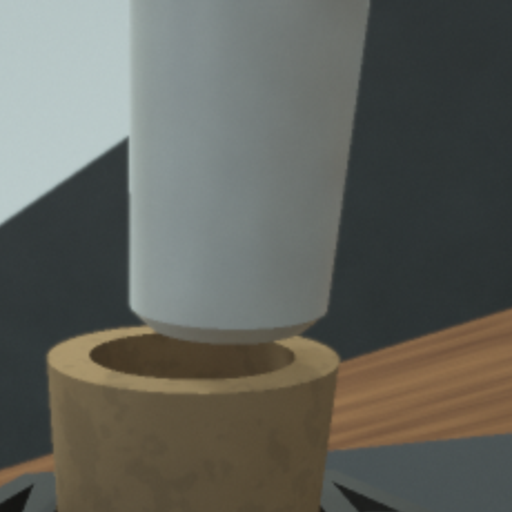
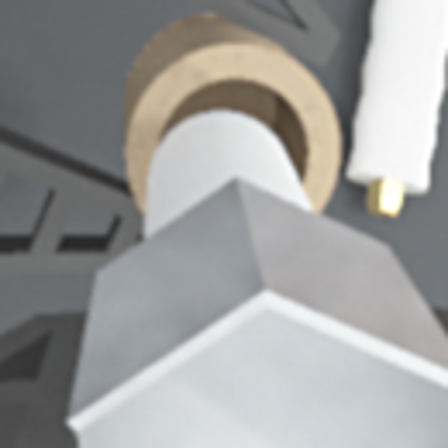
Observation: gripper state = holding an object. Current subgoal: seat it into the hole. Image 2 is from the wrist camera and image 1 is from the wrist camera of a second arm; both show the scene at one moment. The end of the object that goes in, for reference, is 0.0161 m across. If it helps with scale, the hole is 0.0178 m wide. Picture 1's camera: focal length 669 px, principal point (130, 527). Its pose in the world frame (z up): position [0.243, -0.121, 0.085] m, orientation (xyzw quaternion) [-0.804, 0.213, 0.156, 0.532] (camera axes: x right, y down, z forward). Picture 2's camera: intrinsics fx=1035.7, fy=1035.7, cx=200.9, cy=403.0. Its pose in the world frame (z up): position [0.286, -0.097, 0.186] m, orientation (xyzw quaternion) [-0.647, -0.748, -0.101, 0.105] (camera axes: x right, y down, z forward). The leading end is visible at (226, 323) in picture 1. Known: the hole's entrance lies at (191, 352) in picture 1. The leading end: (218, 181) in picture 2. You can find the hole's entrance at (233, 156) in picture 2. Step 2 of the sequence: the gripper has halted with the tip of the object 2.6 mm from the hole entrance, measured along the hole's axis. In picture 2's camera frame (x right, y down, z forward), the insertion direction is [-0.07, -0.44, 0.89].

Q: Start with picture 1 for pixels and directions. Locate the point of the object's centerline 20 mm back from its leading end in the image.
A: (245, 29)
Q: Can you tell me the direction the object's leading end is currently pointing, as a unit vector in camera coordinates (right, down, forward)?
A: [0.01, 0.86, 0.51]
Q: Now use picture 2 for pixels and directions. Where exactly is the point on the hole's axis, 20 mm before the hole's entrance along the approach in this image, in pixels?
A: (254, 203)
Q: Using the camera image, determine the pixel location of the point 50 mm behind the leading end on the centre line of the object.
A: (249, 345)
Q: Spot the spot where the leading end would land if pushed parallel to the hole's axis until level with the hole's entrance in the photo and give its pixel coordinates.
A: (216, 175)
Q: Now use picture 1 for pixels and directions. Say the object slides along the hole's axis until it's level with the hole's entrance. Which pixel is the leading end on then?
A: (224, 354)
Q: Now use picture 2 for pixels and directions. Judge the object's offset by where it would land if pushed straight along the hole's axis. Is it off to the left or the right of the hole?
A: left
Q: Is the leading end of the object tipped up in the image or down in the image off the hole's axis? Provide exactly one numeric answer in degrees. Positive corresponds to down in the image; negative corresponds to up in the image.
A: 1
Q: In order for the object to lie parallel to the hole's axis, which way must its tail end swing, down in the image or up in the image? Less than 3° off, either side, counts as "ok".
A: ok
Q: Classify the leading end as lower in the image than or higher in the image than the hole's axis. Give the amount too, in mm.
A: Lower, 2 mm
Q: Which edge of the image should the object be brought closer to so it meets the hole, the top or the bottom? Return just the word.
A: top
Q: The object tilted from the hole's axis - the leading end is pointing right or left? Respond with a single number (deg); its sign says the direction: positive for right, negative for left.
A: 3
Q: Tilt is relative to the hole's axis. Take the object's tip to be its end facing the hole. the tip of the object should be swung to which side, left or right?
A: left
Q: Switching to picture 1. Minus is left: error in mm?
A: 3 mm
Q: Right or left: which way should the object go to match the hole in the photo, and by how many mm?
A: Left, 3 mm
